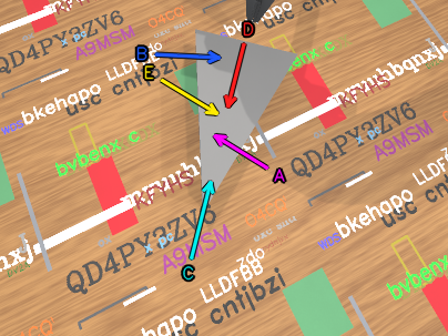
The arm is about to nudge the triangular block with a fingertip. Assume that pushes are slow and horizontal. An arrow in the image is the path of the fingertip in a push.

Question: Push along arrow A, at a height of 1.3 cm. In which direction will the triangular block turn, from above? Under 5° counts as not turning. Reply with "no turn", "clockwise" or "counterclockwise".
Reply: clockwise
